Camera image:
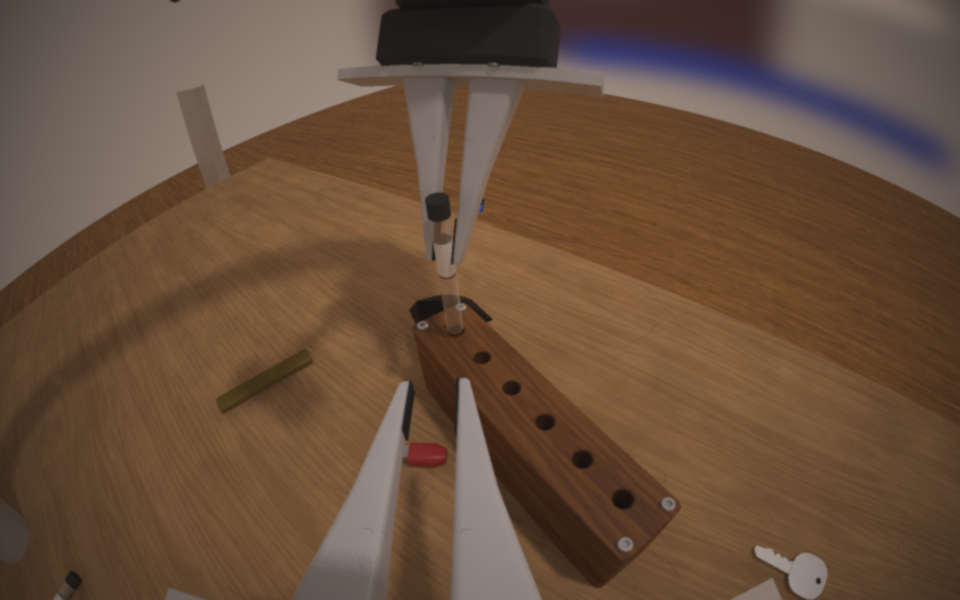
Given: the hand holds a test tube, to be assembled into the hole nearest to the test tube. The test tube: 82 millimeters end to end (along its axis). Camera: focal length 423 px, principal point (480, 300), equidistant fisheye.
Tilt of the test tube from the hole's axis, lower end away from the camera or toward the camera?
Away
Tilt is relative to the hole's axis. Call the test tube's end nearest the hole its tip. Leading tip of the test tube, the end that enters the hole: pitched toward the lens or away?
Away
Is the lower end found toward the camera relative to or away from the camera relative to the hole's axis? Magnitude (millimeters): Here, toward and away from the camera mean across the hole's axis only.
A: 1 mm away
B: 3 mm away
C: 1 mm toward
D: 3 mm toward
D
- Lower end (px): (455, 329)
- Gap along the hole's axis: 3 mm
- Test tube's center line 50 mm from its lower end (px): (445, 257)
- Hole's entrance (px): (456, 329)
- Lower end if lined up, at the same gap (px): (455, 325)
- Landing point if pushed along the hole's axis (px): (455, 333)
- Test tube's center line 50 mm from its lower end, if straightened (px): (445, 252)
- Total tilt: 5°
